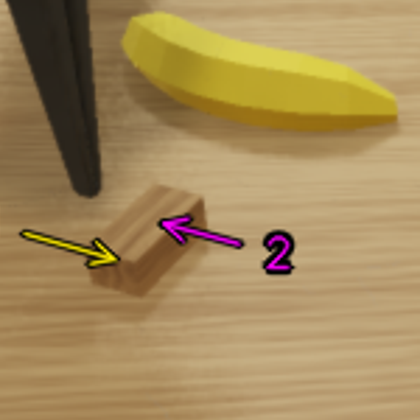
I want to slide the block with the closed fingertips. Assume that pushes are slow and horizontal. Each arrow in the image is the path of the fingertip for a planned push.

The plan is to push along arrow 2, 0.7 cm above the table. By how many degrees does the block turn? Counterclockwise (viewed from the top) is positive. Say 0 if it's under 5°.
34
